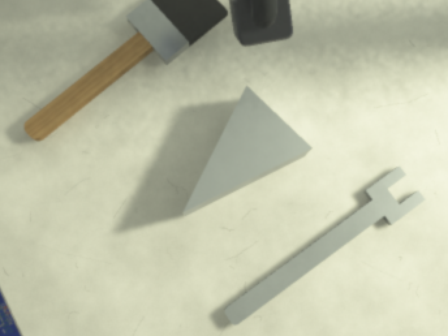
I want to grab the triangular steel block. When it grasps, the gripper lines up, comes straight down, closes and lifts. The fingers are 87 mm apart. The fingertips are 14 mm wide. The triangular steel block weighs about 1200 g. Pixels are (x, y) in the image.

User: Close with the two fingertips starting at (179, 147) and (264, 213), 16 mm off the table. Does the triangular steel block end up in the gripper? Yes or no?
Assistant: No
